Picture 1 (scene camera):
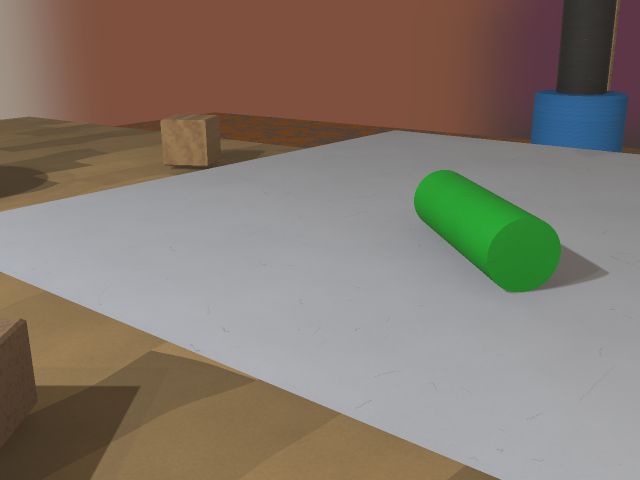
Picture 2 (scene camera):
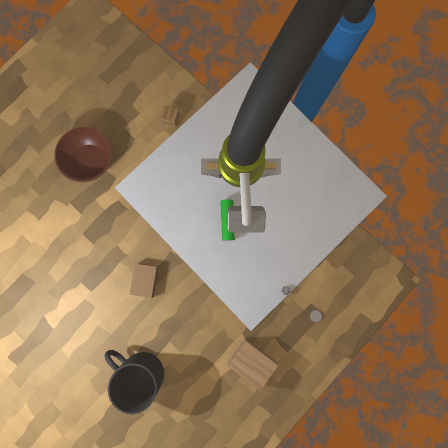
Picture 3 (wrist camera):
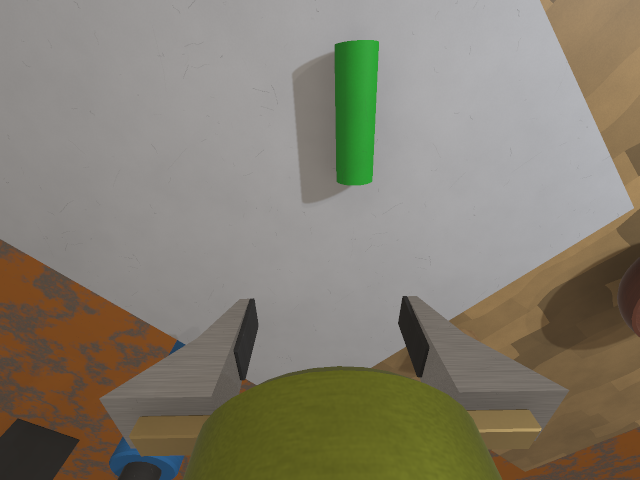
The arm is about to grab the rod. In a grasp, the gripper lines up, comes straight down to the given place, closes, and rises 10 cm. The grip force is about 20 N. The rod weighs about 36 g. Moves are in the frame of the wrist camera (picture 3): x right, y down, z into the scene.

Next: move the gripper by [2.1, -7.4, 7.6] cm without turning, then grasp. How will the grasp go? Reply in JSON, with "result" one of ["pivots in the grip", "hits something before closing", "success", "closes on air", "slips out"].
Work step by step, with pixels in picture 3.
Open fingertips: [309, 183] and [398, 182]
Their height above the table: 0.7 cm
Way in: clear.
The fingers overlap it by 1.8 cm from their tips.
Width at the pads: 2.5 cm
Once gripped, the pads press on it head-on.
Weight: about 36 g
Center of mass: [355, 119], 3.9 cm horizontally from the middle of where it's gripped
The pads can hold that.
Answer: {"result": "success"}

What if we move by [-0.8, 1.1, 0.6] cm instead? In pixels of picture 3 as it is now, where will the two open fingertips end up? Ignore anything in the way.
[241, 331] and [378, 329]

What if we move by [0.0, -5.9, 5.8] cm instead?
[276, 200] and [374, 199]

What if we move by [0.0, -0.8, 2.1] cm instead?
[266, 287] and [388, 285]

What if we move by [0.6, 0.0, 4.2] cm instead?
[282, 293] and [389, 292]
